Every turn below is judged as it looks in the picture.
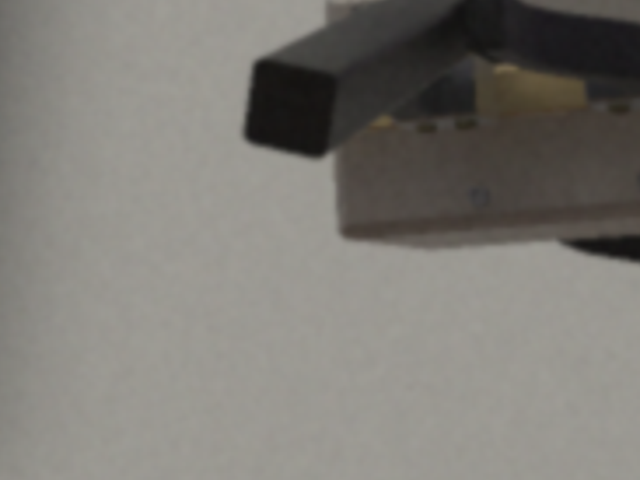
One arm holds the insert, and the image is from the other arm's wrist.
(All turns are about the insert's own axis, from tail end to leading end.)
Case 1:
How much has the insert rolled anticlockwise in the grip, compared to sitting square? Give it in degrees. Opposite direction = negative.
-18
